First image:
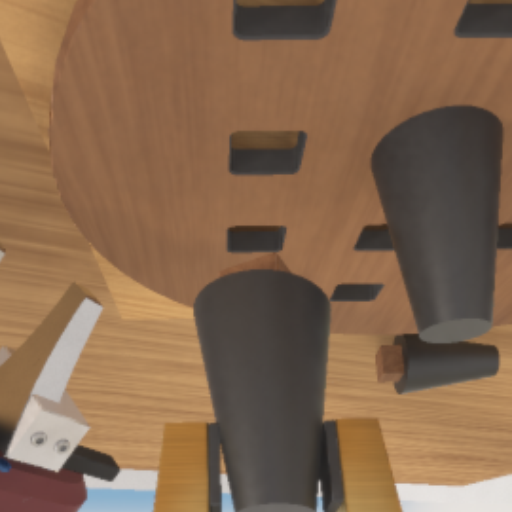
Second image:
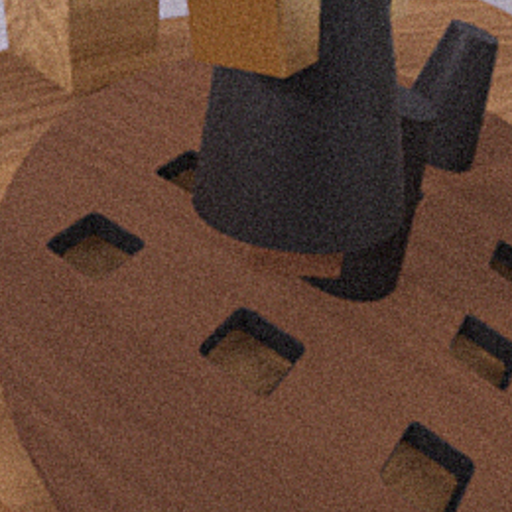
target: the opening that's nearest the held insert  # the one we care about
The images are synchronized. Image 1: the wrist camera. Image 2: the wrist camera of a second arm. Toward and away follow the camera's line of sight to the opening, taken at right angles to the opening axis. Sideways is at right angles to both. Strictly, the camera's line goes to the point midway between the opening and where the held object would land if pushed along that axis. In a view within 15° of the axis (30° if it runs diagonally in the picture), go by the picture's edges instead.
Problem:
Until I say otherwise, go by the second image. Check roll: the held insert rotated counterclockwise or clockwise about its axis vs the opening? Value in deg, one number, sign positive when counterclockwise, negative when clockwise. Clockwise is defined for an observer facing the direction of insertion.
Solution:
28
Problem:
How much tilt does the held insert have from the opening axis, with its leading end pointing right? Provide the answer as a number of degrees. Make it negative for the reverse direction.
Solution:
12
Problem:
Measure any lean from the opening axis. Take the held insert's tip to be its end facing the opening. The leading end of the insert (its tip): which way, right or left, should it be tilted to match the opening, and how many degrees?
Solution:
Left, 12°
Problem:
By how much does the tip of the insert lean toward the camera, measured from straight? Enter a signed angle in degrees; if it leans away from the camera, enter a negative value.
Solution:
4°
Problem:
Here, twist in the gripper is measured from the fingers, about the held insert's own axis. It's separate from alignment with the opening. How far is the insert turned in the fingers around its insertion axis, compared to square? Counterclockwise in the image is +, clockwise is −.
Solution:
28°
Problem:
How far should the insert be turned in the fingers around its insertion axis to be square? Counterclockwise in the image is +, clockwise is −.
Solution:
-28°
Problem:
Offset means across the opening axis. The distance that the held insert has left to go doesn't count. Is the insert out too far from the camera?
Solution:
No
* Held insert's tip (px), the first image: [260, 278]
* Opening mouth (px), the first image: [266, 154]
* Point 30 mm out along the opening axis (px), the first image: [271, 275]
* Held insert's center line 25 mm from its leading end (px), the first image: [266, 379]
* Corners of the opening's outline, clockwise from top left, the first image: [231, 132], [305, 131], [297, 173], [230, 174]
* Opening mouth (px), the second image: [253, 349]
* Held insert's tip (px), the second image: [294, 249]
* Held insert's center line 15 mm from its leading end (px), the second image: [300, 166]
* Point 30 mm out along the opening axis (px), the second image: [293, 237]
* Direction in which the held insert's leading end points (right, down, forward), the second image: [0.09, 0.75, 0.66]
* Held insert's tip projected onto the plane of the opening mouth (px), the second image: [253, 360]
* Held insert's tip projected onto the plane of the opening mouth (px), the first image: [255, 158]
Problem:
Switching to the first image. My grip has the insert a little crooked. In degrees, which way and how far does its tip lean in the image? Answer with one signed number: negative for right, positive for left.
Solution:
2°
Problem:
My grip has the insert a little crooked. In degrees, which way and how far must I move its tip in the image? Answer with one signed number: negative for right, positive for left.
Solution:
-2°
